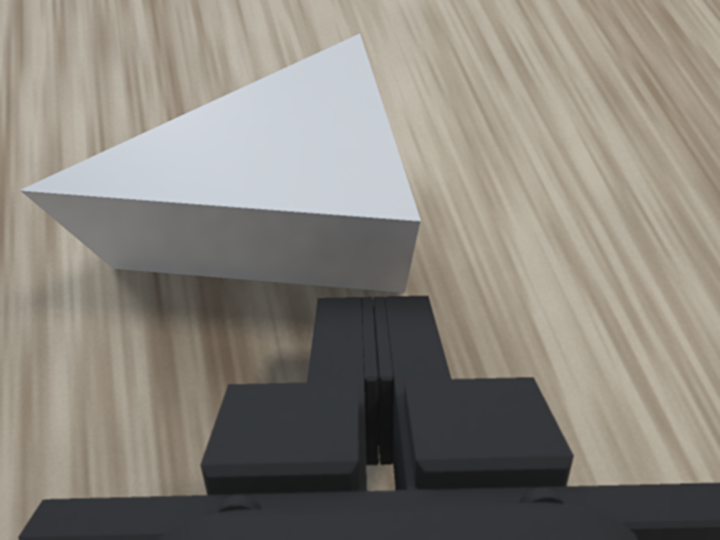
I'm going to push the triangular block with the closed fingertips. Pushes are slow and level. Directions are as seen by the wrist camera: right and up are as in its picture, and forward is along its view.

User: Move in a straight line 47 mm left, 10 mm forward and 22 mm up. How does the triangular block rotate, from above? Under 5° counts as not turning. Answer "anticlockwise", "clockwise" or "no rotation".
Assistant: clockwise
